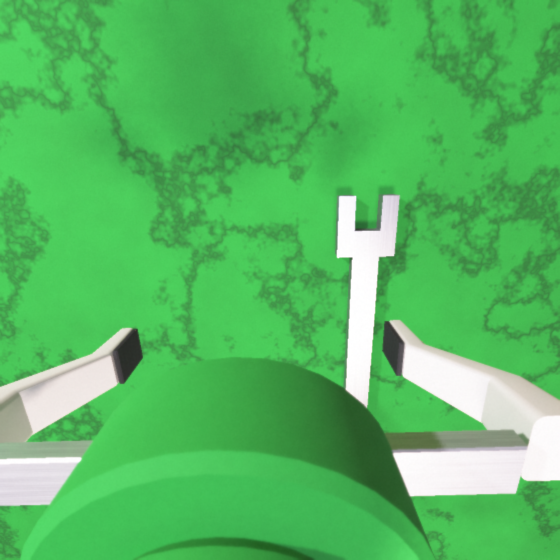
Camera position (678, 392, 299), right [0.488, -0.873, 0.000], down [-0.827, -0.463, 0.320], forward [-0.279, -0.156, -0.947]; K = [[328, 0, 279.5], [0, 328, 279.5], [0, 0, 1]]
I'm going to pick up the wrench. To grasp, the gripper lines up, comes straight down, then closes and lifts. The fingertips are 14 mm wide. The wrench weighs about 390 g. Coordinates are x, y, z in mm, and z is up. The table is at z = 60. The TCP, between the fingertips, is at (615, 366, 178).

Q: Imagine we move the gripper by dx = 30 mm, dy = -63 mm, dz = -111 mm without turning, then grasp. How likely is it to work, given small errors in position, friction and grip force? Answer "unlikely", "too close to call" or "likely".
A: likely
